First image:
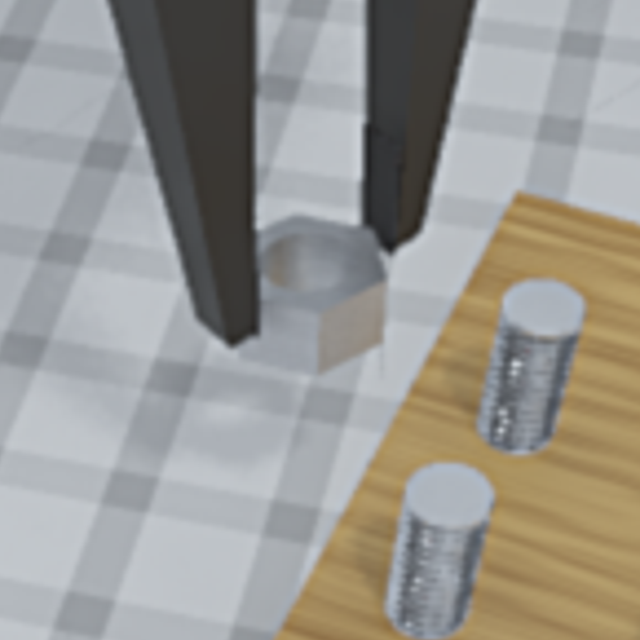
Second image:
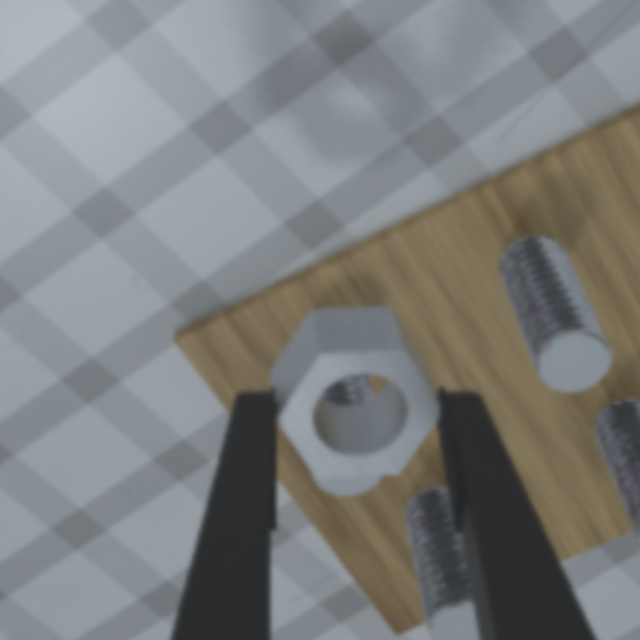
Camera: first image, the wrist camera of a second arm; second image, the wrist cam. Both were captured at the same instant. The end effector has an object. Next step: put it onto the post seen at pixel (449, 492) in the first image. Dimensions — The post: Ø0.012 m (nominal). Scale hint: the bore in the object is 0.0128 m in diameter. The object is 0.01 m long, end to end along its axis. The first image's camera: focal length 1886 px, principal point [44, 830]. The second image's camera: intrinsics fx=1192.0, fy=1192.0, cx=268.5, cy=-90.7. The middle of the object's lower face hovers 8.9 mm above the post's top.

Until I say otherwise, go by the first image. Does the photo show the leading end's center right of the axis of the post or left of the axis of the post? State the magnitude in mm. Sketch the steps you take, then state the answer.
Leading end at [305, 326], post at [449, 492]
Gap along the axis ≈ 8.9 mm
Pushed straight on, it lands at [300, 376]
Its miss has a component of 164.7 px left
Scale that way ≈ 7.5 px/mm
Offset = 164.7 / 7.5 = 22.0 mm
Final answer: left, 22.0 mm
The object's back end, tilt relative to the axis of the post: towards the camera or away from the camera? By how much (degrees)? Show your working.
Leading end at [305, 326]
10 mm back along its center line: [306, 262]
If it were straight, that would be at [310, 267]
The difference has a component of 4.9 px away from the camera
At about 5.26 px/mm, that's 4.9 / 5.26 = 0.9 mm
Its back end leans asin(0.9 / 10) = 5° that way, so its leading end points towards the camera
Final answer: away, 5°
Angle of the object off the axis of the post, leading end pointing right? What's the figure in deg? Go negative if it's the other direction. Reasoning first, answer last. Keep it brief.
Leading end at [305, 326]
10 mm back along its center line: [306, 262]
If it were straight, that would be at [310, 267]
The difference has a component of 4.9 px left
At about 7.73 px/mm, that's 4.9 / 7.73 = 0.6 mm
Its back end leans asin(0.6 / 10) = 3° that way, so its leading end points right
Final answer: +3
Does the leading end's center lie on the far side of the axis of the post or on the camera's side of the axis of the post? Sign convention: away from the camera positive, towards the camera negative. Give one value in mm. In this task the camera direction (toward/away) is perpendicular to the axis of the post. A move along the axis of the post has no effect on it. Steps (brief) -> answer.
The first image: leading end at [305, 326], post at [449, 492]
The second image: leading end at [348, 366], post at [349, 469]
Let g be the gap along the axis, d the offset away from the first image's camera, and s the offset to the right in the first image
s ≈ -22.0 mm
In the first image it looks 18.5 mm out along the axis: 0.69 g + 0.72 d + 0.04 s = 18.5
In the second image it looks -12.9 mm out along the axis: 0.73 g - 0.39 d + 0.55 s = -12.9
Solving: g = 8.8 mm, d = 18.5 mm
Final answer: +18.5
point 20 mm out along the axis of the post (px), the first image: [472, 380]
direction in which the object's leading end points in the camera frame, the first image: [0.09, 0.62, 0.78]
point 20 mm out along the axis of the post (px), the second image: [367, 583]
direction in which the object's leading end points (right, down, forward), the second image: [-0.09, -0.26, 0.96]
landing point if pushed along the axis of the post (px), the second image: [340, 322]
